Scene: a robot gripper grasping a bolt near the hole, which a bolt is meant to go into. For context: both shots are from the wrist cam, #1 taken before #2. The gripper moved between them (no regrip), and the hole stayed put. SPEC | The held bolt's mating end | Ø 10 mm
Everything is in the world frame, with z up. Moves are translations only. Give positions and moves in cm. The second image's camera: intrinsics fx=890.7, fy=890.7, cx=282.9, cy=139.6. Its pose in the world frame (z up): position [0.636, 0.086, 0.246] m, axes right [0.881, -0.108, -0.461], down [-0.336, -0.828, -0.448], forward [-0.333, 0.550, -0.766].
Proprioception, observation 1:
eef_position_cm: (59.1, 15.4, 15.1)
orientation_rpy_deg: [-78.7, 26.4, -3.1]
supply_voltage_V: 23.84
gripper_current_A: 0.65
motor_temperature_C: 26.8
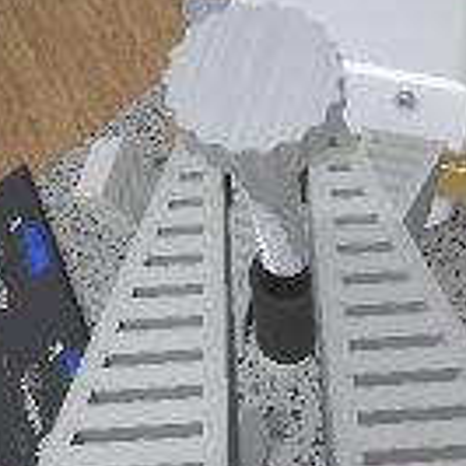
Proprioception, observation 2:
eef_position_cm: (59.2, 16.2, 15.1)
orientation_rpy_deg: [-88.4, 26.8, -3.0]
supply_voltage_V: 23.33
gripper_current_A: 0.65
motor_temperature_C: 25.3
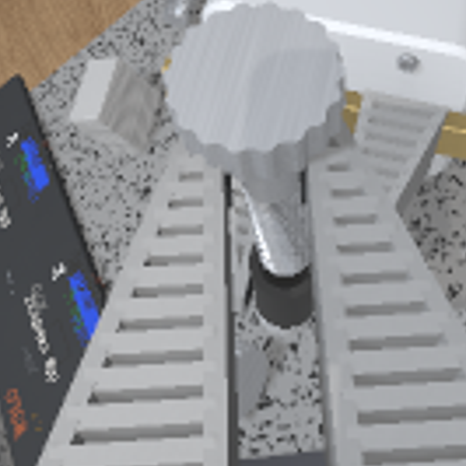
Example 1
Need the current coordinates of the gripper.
(59.2, 16.2, 15.1)
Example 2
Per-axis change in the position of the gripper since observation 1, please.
(0.1, 0.8, 0.0)
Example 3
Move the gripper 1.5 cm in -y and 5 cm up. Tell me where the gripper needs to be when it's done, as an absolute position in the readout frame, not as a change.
(59.2, 14.7, 20.1)
